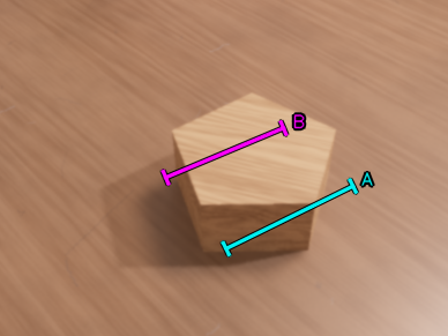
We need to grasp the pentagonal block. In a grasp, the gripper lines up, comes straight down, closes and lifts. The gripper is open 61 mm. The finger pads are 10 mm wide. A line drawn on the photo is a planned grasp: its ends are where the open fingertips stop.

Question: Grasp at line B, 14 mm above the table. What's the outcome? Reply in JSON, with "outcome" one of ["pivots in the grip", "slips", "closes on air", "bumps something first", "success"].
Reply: {"outcome": "success"}
